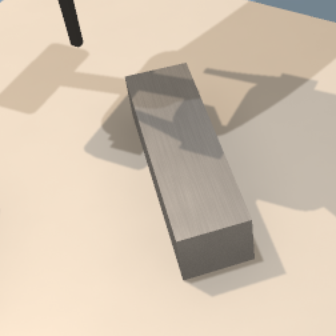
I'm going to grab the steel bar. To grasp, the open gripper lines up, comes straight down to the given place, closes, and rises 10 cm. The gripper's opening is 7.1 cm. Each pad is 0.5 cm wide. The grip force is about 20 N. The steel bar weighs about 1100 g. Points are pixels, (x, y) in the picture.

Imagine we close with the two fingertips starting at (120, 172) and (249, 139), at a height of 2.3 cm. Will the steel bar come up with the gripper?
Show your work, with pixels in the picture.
Way in: clear.
The fingers overlap it by 0.8 cm from their tips.
Width at the pads: 3.7 cm
Once gripped, the pads press on it head-on.
Weight: about 1100 g
Center of mass: (184, 161), 0.4 cm horizontally from the middle of where it's gripped
The pads can hold that.
Answer: Yes.
